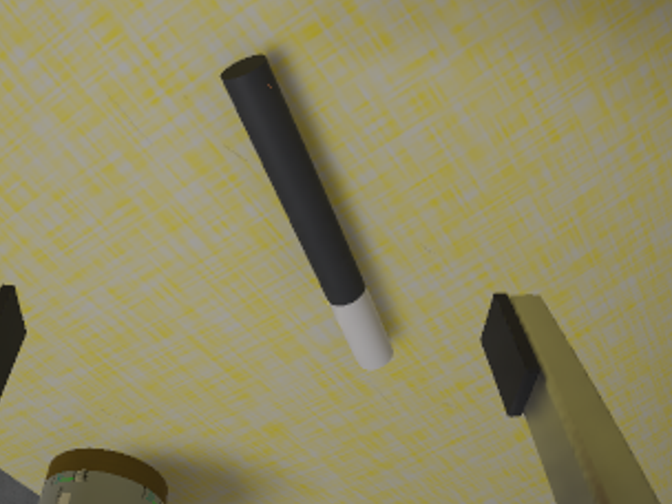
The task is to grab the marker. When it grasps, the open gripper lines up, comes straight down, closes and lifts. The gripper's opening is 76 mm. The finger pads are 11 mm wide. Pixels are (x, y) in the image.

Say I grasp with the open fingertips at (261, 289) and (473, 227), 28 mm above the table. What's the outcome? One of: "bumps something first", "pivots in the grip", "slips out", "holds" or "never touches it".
never touches it
